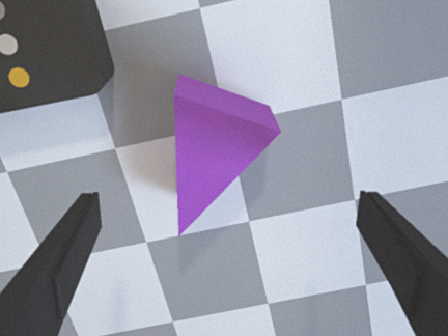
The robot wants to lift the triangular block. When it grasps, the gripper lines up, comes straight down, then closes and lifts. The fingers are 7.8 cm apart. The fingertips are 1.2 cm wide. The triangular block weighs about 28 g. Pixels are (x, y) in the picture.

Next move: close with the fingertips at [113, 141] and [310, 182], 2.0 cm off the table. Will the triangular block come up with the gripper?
Yes.
